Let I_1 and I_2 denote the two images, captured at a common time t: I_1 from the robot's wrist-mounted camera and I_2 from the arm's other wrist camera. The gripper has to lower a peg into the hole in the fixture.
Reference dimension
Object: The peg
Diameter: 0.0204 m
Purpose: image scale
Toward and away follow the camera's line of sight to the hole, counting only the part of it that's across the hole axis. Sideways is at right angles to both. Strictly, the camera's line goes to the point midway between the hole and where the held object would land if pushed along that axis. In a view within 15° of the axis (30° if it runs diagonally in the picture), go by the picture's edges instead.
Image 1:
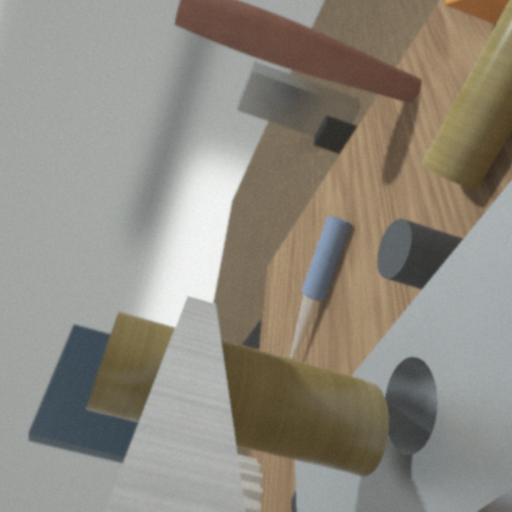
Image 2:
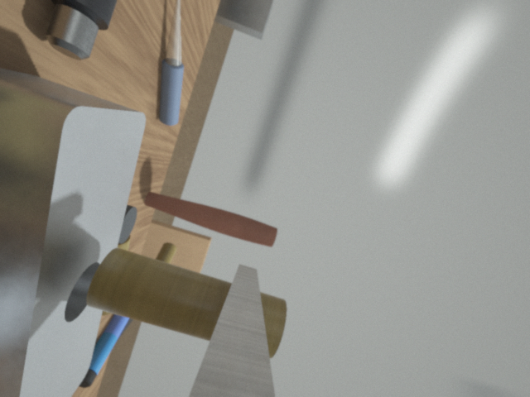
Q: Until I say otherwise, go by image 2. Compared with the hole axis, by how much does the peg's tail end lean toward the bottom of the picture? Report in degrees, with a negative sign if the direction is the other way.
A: 1
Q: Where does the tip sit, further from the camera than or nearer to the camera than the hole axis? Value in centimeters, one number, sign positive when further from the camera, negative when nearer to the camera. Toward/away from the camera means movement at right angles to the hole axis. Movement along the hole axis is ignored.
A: -0.8
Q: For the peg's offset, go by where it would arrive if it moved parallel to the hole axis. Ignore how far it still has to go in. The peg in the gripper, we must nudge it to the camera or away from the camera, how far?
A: Away from the camera, 8 mm.
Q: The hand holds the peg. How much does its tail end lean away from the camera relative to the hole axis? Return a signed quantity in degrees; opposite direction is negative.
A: 0
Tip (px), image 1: (364, 426)
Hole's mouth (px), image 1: (408, 403)
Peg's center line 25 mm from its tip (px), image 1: (265, 400)
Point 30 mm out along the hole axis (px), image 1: (286, 370)
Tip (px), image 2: (105, 276)
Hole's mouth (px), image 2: (84, 291)
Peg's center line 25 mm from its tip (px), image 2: (176, 297)
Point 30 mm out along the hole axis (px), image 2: (167, 313)
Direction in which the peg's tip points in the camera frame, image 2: [-0.94, -0.33, -0.11]
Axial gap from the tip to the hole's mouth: 0.7 cm
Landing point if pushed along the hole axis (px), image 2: (85, 270)
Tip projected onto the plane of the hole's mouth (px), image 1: (389, 433)
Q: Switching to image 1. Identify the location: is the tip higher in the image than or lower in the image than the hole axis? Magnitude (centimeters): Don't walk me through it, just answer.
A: 0.7 cm lower
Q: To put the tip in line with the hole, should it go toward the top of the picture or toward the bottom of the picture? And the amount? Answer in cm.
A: 0.7 cm up
